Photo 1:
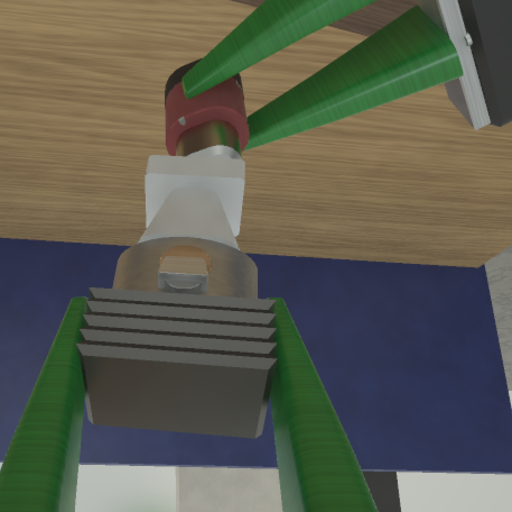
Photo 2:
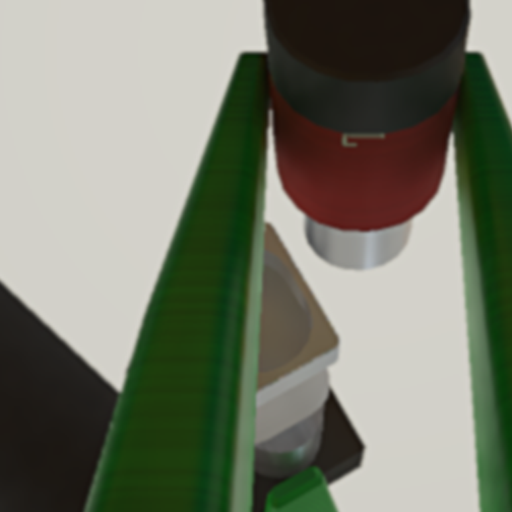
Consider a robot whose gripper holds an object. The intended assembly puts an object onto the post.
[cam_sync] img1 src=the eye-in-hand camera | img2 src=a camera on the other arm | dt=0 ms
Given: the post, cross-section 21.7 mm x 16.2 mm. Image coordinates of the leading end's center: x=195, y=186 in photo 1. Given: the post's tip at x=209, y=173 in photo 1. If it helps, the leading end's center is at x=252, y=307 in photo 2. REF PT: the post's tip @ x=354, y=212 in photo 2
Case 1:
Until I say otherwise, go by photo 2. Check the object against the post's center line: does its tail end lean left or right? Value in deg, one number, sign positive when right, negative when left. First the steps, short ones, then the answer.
Leading end at x=252, y=307
50 mm back along its center line: x=258, y=393
If it were straight, that would be at x=263, y=417
The difference has a component of 5.0 px left
At about 4.96 px/mm, that's 5.0 / 4.96 = 1.0 mm
Its tail end leans asin(1.0 / 50) = 1° that way, so its leading end points right
Answer: -1
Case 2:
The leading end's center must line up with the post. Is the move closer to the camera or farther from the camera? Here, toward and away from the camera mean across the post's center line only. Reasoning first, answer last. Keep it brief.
Photo 2: leading end at x=252, y=307, post at x=354, y=212
Photo 1: leading end at x=195, y=186, post at x=209, y=173
Let g be the gap along the axis, d the offset away from photo 2's camera, and s the offset to the right in photo 2
s ≈ -16.5 mm
In photo 2 it looks 16.6 mm out along the axis: 0.5 g - 0.86 d - 0.08 s = 16.6
In photo 1 it looks 3.2 mm out along the axis: 0.59 g + 0.29 d + 0.75 s = 3.2
Solving: g = 27.3 mm, d = -1.9 mm
Answer: farther
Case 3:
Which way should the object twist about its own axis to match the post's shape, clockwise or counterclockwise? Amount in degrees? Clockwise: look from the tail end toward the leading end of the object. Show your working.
Across its leading end, its midline runs from x=197, y=336 to x=305, y=279
Matched to the post, that would run from x=191, y=314 to x=313, y=300
So it's rolled about 23° clockwise
Answer: counterclockwise, 23°
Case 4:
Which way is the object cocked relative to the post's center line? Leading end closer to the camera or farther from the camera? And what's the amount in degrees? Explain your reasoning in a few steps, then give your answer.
Leading end at x=252, y=307
50 mm back along its center line: x=258, y=393
If it were straight, that would be at x=263, y=417
The difference has a component of 23.8 px farther from the camera
At about 4.81 px/mm, that's 23.8 / 4.81 = 4.9 mm
Its tail end leans asin(4.9 / 50) = 6° that way, so its leading end points closer to the camera
Answer: closer, 6°
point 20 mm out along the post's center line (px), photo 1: x=213, y=213
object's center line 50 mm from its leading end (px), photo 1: x=181, y=326
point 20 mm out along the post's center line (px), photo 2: x=351, y=273
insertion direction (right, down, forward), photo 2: [0.01, -0.61, -0.79]
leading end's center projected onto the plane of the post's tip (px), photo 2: x=244, y=226
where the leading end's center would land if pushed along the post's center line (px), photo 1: x=192, y=131
